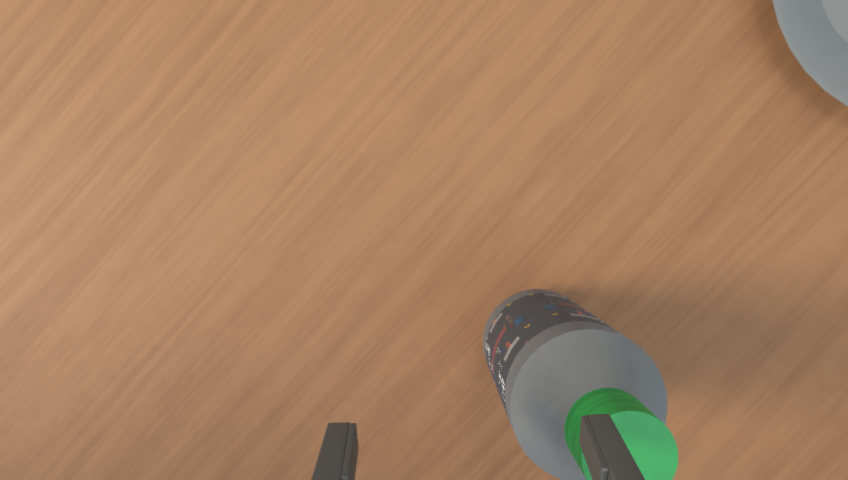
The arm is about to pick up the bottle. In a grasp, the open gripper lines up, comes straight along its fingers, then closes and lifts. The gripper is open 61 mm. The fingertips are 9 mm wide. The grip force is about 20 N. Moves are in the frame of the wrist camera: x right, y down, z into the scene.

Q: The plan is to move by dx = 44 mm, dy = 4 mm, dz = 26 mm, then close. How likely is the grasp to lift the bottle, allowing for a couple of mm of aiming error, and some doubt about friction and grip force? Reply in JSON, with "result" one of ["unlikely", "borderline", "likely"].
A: {"result": "likely"}
